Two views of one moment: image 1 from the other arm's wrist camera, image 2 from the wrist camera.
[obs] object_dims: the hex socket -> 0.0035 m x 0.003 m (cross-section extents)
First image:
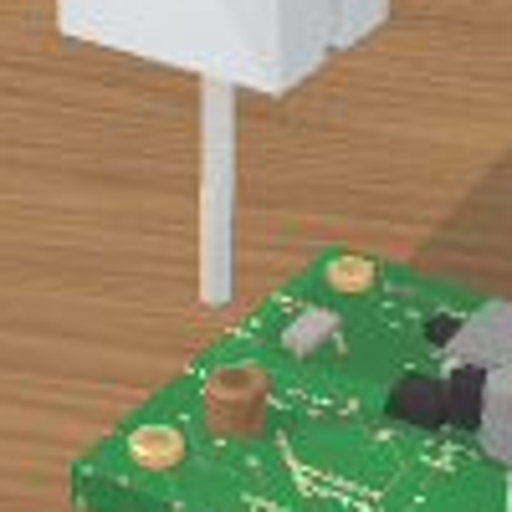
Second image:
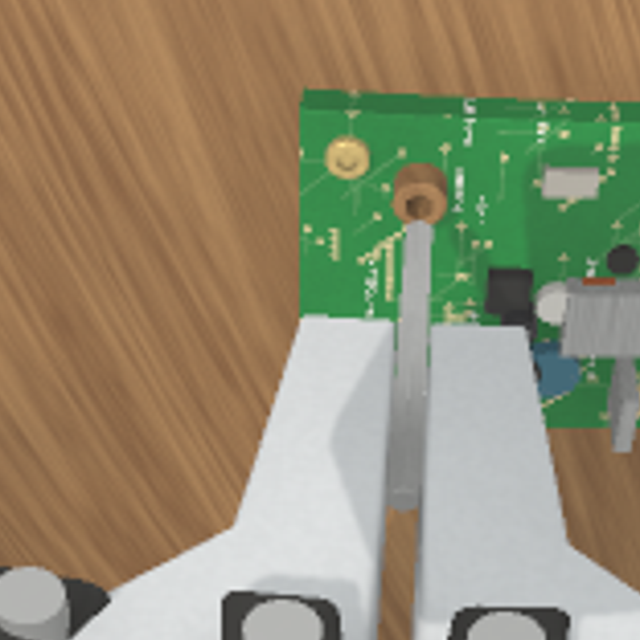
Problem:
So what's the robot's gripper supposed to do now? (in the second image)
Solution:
Shift the grasped hex bit 2 mm away from the viewer. Then guide it straight in.
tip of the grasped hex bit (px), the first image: (215, 297)
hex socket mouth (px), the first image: (235, 377)
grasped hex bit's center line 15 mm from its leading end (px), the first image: (217, 148)
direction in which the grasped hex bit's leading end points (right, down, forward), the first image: [-0.03, 0.83, 0.55]
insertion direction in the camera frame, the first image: [-0.03, 0.84, 0.55]
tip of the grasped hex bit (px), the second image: (418, 230)
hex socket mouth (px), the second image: (419, 207)
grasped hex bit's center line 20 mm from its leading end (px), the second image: (411, 358)
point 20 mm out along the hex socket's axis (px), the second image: (413, 323)
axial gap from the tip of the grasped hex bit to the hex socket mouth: 8 mm
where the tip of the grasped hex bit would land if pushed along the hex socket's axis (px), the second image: (420, 189)
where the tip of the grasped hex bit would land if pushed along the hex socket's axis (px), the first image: (214, 369)
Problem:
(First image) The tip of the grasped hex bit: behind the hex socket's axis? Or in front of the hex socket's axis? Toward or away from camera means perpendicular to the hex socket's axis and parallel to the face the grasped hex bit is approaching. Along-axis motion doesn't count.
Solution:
behind
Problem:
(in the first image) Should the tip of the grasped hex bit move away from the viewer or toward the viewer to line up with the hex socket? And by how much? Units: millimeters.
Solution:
1 mm toward
